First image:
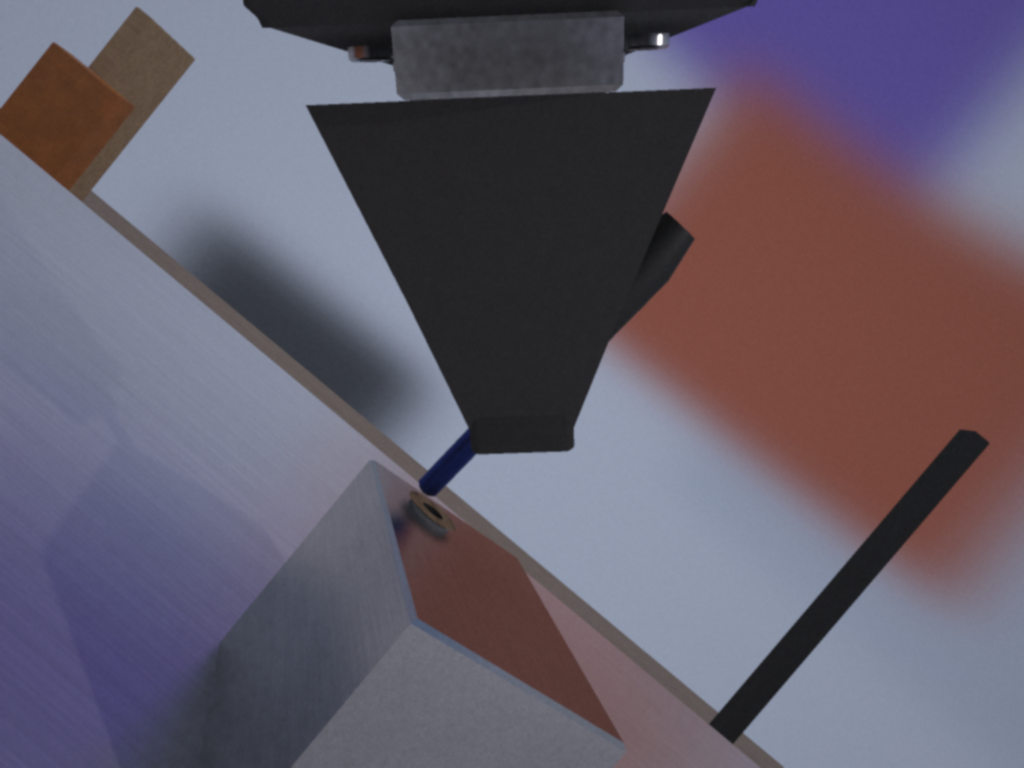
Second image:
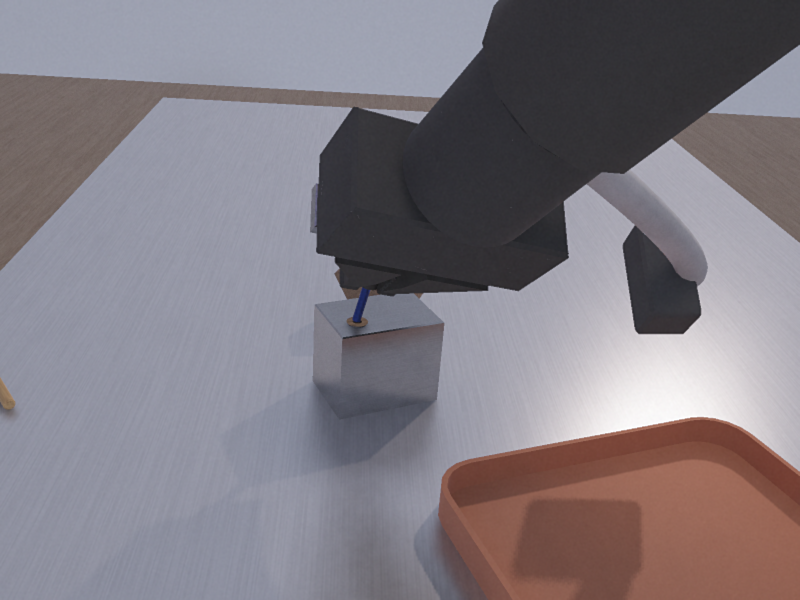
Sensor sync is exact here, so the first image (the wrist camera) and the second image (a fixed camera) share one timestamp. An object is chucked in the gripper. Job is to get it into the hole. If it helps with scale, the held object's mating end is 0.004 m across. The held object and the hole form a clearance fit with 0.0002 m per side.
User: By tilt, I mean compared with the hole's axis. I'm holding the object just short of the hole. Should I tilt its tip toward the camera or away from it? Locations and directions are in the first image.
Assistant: Toward the camera.
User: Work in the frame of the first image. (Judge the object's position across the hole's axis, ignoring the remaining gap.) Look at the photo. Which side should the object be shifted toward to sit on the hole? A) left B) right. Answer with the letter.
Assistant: B
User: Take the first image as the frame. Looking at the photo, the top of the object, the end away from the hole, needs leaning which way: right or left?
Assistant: left
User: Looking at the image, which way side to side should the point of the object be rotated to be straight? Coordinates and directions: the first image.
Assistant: Right
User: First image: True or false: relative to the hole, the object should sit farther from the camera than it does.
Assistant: False
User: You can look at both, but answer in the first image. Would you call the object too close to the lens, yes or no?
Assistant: No
